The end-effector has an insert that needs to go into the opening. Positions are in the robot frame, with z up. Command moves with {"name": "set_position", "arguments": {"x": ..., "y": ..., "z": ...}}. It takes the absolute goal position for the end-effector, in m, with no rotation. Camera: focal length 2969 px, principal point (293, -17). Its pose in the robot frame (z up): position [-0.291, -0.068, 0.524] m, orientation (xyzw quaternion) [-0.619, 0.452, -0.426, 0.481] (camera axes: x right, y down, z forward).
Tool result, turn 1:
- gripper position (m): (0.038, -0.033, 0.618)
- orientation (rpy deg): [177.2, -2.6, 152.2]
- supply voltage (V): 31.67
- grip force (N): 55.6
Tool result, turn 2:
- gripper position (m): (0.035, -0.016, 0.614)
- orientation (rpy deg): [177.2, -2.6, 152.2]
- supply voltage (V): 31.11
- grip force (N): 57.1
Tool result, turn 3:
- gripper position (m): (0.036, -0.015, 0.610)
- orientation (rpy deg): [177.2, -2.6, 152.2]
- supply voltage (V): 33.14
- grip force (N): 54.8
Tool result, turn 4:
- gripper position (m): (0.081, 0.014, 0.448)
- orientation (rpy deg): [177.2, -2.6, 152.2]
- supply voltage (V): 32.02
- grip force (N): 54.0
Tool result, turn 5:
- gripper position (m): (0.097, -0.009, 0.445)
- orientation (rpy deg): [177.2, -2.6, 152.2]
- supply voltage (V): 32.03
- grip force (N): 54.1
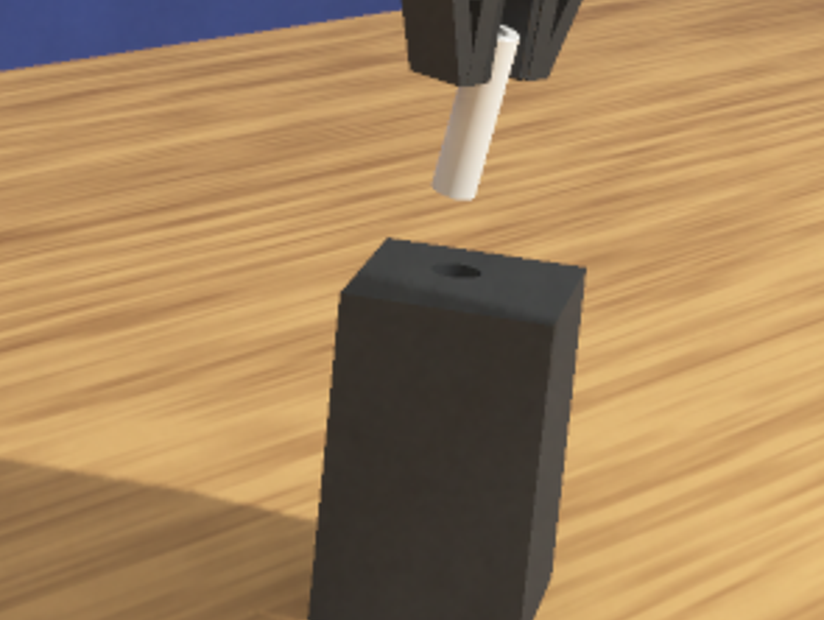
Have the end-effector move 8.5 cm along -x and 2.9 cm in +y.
{"name": "set_position", "arguments": {"x": 0.012, "y": 0.020, "z": 0.445}}
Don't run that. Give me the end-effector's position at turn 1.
(0.038, -0.033, 0.618)
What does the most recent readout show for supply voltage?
32.03 V
